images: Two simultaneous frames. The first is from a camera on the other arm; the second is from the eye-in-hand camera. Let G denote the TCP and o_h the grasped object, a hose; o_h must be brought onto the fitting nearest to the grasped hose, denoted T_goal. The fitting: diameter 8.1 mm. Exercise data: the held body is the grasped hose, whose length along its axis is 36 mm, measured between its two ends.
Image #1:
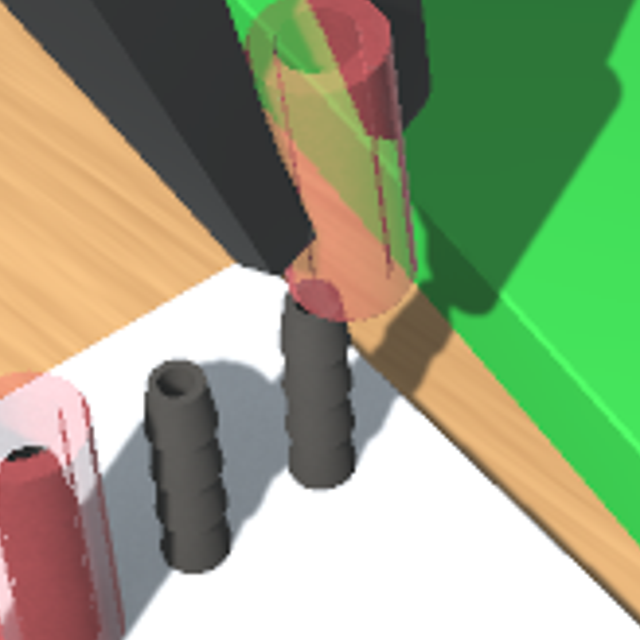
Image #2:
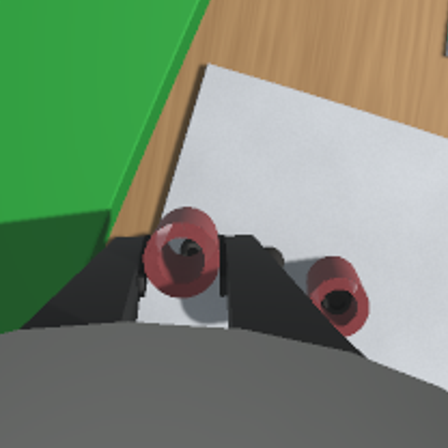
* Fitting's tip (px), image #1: [312, 300]
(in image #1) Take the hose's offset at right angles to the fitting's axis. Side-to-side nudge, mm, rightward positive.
-4.4 mm
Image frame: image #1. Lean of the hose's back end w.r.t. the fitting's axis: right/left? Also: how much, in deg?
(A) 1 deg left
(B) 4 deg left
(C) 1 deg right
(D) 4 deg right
B
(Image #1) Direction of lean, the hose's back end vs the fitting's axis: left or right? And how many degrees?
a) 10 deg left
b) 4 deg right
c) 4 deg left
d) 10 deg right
c
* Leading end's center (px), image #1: [351, 269]
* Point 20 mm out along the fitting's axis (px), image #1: [304, 171]
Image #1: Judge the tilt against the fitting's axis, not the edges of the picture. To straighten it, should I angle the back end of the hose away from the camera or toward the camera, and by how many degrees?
Away from the camera, 5 degrees
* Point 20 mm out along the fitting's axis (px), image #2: [181, 269]
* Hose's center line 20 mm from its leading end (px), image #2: [184, 249]
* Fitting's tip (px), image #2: [192, 256]
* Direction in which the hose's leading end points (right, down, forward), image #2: [-0.02, -0.10, 1.00]
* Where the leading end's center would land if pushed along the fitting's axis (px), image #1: [354, 318]
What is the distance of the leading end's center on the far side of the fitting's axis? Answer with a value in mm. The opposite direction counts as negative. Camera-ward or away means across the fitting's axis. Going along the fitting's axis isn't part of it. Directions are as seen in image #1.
-3.0
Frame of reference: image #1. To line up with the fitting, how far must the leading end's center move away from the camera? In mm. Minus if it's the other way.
+3.0
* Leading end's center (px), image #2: [186, 237]
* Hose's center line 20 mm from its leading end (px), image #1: [333, 147]
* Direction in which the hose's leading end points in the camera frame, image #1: [0.04, 0.71, 0.71]
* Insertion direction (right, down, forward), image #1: [-0.02, 0.77, 0.64]
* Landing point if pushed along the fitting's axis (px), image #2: [191, 233]
